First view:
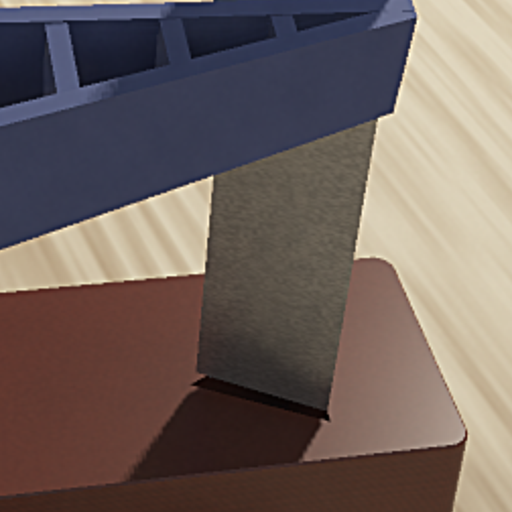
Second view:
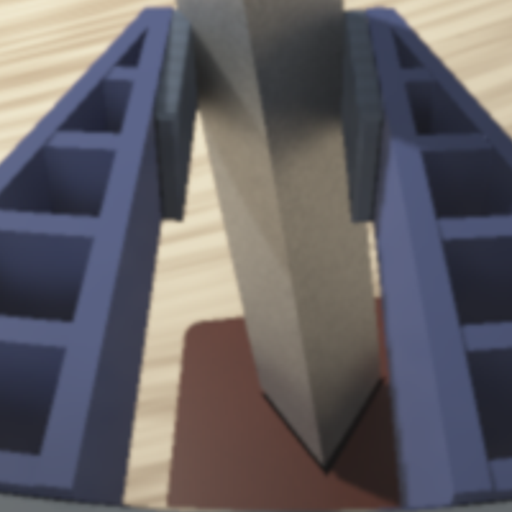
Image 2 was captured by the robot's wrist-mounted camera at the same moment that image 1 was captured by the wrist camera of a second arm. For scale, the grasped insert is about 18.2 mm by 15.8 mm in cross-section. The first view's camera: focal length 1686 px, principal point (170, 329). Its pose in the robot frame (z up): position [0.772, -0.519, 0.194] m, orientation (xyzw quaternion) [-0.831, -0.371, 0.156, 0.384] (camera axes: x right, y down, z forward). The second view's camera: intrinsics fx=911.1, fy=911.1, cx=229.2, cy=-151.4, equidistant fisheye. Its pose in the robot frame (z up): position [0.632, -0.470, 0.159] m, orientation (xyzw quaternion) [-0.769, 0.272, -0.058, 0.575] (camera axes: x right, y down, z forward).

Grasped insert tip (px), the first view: (273, 364)
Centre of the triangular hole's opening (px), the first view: (272, 376)
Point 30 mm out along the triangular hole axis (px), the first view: (288, 196)
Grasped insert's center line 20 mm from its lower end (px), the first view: (287, 254)
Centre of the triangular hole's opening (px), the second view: (324, 415)
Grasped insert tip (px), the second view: (321, 408)
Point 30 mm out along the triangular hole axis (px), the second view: (287, 291)
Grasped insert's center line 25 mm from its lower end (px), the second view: (304, 302)
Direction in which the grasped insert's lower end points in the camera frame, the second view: [0.15, 0.93, 0.33]
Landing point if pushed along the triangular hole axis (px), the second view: (323, 415)
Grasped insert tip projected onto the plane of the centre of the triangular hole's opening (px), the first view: (272, 375)
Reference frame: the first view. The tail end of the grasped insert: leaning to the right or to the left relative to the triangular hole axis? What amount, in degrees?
Right, 2°
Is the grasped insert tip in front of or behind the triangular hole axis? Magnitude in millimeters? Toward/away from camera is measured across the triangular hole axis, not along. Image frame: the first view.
Behind, 0.1 mm
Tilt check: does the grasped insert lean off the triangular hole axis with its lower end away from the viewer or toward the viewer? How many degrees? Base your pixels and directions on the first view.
Away, 4°
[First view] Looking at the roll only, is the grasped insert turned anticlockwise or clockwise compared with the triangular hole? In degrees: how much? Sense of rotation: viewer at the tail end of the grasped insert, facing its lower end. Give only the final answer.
0°
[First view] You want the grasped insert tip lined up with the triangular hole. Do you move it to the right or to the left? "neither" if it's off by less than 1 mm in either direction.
neither
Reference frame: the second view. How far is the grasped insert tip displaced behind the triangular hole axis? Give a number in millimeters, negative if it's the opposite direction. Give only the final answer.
0.0
